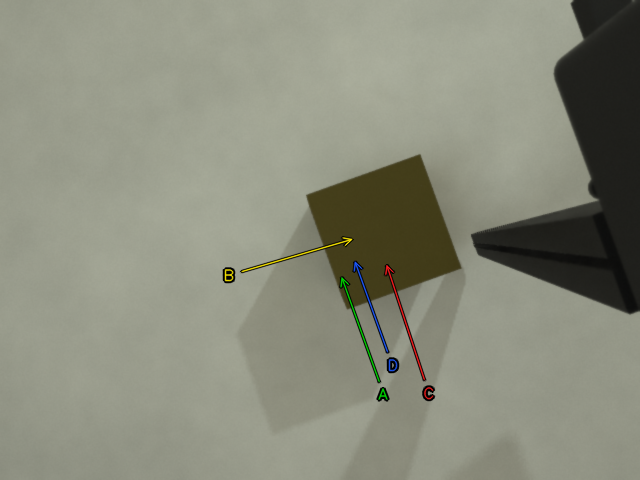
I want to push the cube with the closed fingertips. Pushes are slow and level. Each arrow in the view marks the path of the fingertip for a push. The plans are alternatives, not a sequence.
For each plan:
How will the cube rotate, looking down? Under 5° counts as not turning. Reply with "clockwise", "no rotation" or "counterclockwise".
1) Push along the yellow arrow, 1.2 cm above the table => no rotation
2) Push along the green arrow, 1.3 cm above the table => clockwise
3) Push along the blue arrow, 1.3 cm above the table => clockwise
